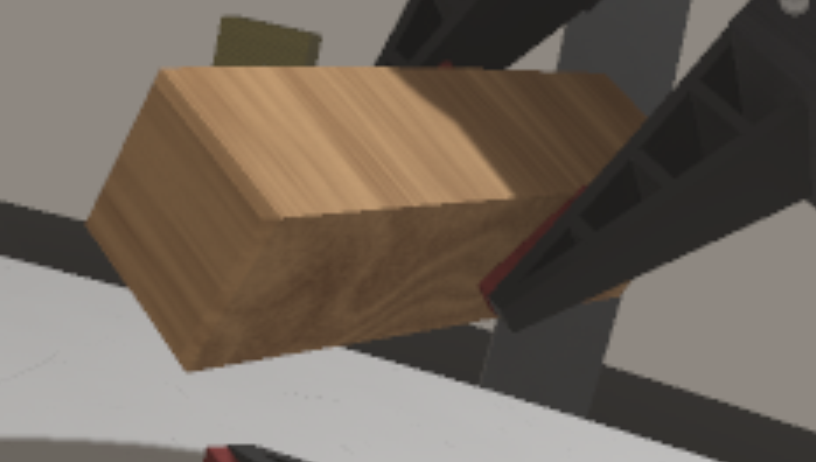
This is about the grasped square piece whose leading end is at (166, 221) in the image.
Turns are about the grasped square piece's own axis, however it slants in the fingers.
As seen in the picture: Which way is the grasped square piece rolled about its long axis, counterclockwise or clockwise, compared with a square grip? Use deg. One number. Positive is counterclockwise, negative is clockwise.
-6.6

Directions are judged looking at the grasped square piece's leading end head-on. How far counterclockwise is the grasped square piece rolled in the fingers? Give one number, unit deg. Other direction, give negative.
-6.6

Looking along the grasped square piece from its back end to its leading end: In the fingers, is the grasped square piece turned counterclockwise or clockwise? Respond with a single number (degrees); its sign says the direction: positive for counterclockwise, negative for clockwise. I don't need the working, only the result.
+6.6

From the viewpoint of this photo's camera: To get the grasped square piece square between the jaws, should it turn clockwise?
no
